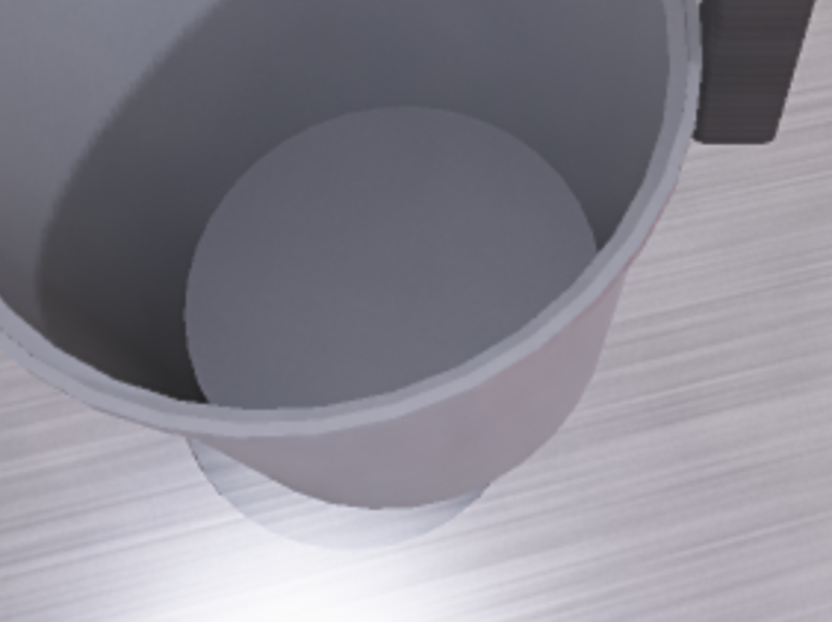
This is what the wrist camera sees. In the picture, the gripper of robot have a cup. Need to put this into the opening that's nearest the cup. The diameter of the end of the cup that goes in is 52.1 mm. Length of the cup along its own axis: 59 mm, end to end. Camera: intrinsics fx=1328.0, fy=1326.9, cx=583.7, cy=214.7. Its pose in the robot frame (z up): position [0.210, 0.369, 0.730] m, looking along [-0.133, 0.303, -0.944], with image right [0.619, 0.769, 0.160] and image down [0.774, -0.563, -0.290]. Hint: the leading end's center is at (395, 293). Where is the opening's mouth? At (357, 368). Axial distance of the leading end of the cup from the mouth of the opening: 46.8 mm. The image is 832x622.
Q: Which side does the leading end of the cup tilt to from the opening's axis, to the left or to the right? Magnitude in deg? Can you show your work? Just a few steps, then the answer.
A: Leading end at (395, 293)
50 mm back along its center line: (319, 95)
If it were straight, that would be at (410, 156)
The difference has a component of 93.8 px to the left
At about 11.82 px/mm, that's 93.8 / 11.82 = 7.9 mm
Its top leans asin(7.9 / 50) = 9° that way, so its leading end points to the right
=> 9° right
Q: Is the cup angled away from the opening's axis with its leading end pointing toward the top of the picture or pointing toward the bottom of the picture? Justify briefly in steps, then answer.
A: Leading end at (395, 293)
50 mm back along its center line: (319, 95)
If it were straight, that would be at (410, 156)
The difference has a component of 59.2 px toward the top of the picture
At about 10.92 px/mm, that's 59.2 / 10.92 = 5.4 mm
Its top leans asin(5.4 / 50) = 6° that way, so its leading end points toward the bottom of the picture
=> down
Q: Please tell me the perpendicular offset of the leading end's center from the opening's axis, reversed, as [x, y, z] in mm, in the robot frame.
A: [-2.3, -4.0, 0.0]
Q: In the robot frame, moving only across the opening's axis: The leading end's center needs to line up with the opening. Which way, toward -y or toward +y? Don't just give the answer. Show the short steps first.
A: Move to the right ≈ -4.5 mm, along [0.63, 0.78, 0.00]
Move toward the bottom of the picture ≈ 0.7 mm, along [0.78, -0.63, 0.00]
y: -4.5 × 0.78 + 0.7 × -0.63 = -4.0 mm
=> -y
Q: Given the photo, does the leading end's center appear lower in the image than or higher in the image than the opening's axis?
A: higher
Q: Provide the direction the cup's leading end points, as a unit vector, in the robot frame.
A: [0.18, 0.06, -0.98]
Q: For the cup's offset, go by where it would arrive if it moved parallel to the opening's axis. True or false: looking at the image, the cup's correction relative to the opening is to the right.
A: False
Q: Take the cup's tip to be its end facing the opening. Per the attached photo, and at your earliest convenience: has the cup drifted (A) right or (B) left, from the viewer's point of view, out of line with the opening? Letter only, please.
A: A
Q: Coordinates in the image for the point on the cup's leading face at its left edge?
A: (180, 296)
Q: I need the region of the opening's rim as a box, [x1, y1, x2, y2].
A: [174, 200, 531, 548]
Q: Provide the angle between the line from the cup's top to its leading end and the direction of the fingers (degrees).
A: 0
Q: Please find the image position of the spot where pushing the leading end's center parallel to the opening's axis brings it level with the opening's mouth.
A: (387, 364)
